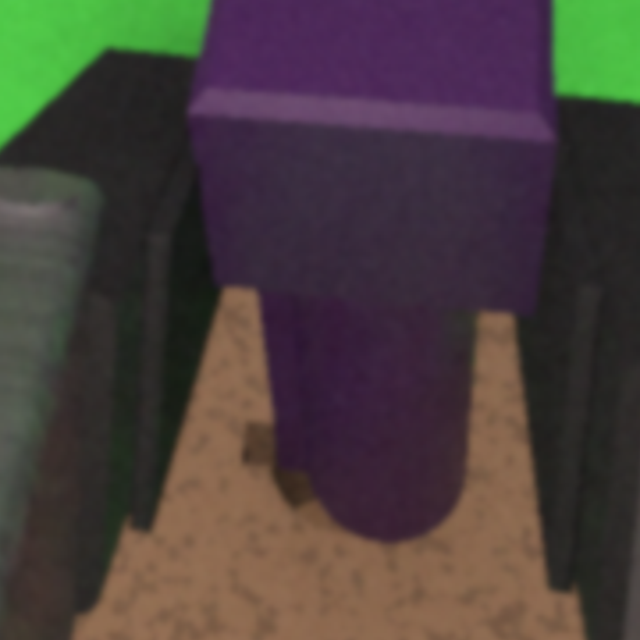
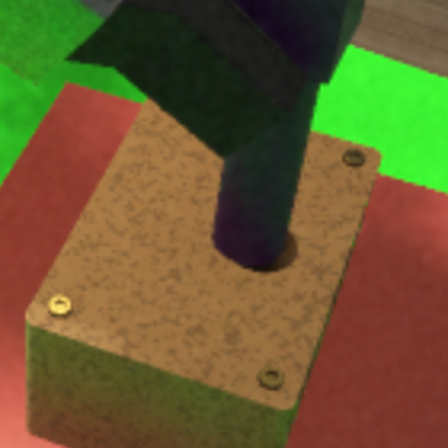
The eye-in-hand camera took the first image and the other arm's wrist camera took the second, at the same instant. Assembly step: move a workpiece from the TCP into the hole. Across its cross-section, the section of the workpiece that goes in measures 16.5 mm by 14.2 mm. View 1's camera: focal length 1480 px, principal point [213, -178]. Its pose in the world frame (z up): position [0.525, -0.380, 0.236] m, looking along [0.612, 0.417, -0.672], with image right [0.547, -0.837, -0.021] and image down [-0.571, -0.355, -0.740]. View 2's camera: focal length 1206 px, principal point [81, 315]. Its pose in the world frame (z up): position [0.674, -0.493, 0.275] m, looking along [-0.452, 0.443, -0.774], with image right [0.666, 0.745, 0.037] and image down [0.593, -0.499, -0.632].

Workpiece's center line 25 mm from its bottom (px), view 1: [384, 326]

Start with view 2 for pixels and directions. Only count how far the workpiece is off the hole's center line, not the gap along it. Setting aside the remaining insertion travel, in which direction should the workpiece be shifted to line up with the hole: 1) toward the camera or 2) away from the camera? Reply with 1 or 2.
2
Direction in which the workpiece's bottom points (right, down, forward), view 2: [-0.04, 0.68, 0.73]
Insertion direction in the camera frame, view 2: [-0.04, 0.63, 0.77]

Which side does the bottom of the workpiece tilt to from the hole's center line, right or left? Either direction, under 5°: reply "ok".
ok
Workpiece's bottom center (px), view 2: [247, 242]
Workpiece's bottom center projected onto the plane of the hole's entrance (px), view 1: [384, 480]

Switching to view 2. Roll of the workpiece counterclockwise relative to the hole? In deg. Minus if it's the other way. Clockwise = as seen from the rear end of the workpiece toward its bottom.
-2
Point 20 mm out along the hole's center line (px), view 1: [356, 343]
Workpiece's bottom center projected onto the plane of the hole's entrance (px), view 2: [245, 253]
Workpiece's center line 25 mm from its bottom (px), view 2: [266, 140]

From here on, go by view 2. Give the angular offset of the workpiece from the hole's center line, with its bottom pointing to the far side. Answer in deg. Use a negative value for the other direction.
-4

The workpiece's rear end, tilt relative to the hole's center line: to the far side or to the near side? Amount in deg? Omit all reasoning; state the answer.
Far side, 4°
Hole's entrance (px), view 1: [347, 452]
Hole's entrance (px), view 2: [261, 245]
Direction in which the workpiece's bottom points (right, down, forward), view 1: [0.08, 0.73, 0.68]
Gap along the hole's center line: 3.2 mm
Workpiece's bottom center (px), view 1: [386, 464]
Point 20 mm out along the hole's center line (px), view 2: [277, 171]

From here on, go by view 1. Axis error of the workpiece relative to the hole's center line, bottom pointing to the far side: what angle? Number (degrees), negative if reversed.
2

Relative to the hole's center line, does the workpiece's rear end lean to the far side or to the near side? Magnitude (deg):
Near side, 2°
